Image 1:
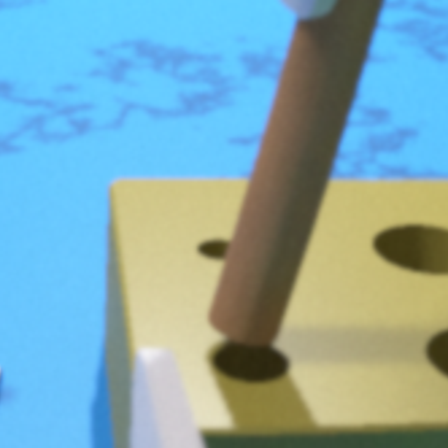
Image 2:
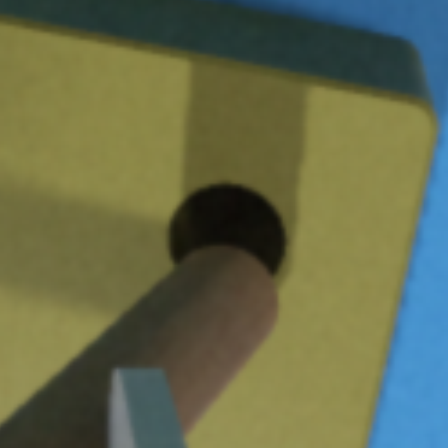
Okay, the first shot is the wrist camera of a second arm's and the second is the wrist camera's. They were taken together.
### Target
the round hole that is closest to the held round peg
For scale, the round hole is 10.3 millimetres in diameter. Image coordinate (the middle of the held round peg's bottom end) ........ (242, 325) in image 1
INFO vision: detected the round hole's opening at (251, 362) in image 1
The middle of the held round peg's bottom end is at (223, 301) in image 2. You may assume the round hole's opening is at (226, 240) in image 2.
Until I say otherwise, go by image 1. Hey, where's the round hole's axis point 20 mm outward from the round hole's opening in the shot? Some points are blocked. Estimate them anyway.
(264, 222)

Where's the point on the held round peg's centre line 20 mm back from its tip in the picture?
(286, 189)

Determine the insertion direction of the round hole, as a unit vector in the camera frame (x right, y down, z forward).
[-0.01, 0.93, 0.38]

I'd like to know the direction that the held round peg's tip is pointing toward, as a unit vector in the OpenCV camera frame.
[-0.21, 0.91, 0.36]

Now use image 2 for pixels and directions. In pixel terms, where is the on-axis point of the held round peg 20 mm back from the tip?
(156, 370)

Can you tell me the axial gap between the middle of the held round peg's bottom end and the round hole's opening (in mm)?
2.8 mm

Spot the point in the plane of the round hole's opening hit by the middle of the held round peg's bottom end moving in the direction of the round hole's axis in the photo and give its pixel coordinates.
(224, 291)

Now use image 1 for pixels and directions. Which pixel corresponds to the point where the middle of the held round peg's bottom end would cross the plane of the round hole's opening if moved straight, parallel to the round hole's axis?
(241, 344)

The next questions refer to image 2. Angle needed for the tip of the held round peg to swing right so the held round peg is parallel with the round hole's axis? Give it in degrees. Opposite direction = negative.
-12

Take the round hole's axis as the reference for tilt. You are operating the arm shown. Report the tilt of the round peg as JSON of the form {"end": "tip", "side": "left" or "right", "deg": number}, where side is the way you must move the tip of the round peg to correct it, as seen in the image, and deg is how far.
{"end": "tip", "side": "left", "deg": 12}

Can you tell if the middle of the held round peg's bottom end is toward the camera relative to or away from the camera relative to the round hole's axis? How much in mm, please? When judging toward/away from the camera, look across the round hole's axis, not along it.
Away, 4.5 mm
